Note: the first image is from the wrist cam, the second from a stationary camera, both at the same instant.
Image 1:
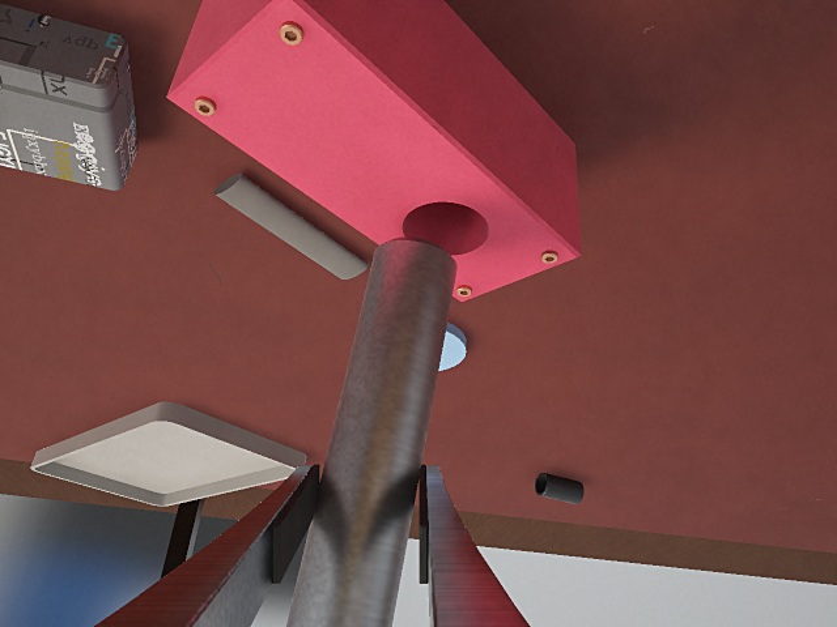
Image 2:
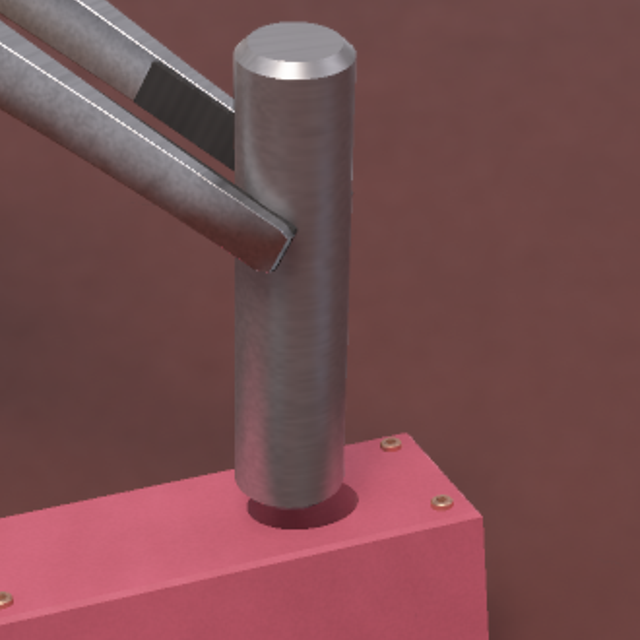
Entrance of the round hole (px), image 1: (445, 230)
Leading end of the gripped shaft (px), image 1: (417, 253)
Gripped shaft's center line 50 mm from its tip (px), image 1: (371, 472)
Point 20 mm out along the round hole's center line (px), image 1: (440, 303)
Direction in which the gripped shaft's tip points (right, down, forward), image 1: [0.18, -0.91, 0.38]
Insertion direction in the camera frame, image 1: [0.07, -0.86, 0.51]
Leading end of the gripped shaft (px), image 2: (289, 484)
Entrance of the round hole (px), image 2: (302, 502)
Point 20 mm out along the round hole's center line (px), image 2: (294, 401)
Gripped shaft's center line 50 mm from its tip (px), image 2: (292, 236)
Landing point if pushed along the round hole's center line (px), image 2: (291, 518)
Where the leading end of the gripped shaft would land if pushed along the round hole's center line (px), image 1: (419, 230)
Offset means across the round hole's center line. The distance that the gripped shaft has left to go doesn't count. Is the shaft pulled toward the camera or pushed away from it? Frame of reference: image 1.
pushed
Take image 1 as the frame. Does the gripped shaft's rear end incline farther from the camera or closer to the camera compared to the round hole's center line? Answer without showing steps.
Farther
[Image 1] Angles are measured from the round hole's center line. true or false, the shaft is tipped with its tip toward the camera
true
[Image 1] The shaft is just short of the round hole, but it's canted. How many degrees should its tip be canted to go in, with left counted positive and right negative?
+6°
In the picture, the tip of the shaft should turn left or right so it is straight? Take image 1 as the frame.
left
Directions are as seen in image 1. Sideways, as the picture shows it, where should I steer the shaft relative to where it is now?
Further right
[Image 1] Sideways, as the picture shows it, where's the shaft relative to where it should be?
Too far left
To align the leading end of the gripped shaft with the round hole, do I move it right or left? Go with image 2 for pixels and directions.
Right
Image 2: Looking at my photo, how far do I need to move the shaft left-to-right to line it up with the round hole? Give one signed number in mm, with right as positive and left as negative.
+2 mm
